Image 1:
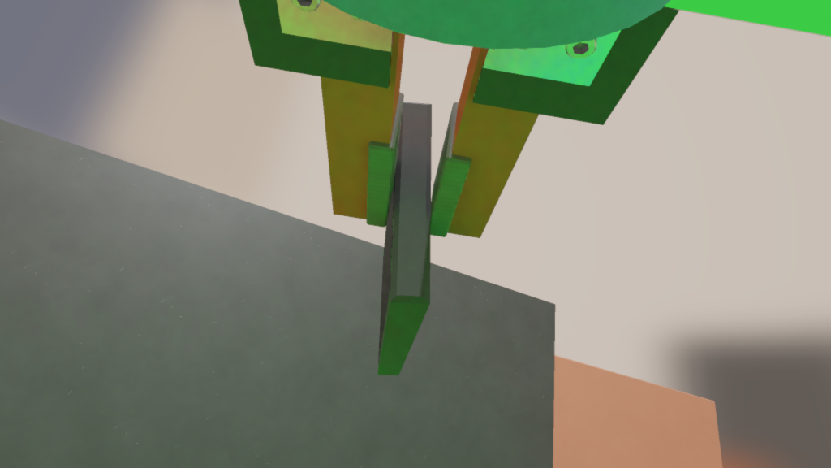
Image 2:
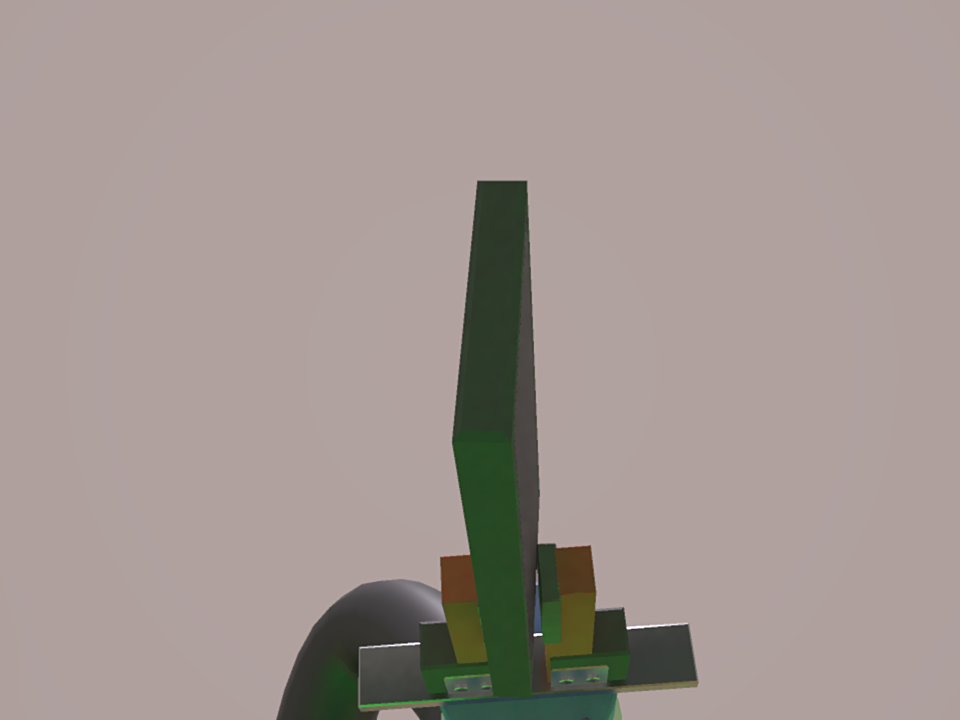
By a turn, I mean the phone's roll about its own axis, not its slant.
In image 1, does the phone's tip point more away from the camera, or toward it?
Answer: Away
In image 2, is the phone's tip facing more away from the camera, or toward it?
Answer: Toward
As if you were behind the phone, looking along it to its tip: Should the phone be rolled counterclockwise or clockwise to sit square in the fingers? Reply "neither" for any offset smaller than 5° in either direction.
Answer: Clockwise
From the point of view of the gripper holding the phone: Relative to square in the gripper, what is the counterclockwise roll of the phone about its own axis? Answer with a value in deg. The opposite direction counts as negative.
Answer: 7
